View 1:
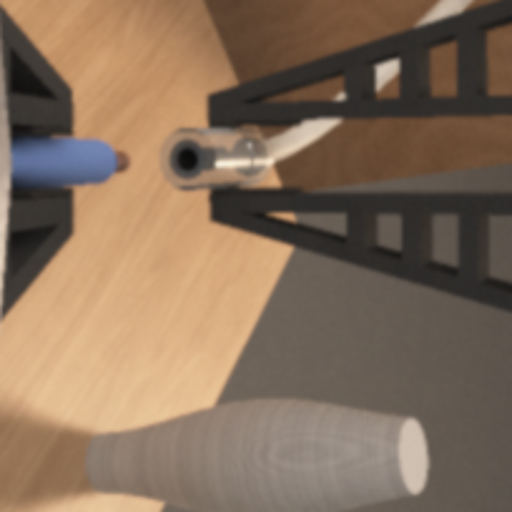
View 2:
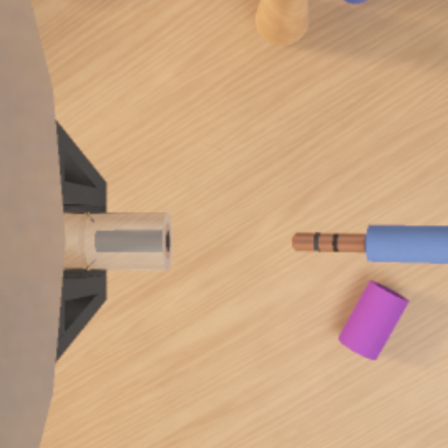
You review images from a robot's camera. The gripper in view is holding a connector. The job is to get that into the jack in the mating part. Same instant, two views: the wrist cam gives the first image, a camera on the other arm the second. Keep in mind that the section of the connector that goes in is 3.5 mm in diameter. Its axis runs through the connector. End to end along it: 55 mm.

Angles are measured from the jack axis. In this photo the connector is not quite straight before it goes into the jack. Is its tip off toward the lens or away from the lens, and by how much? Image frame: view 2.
Away from the lens, 13°
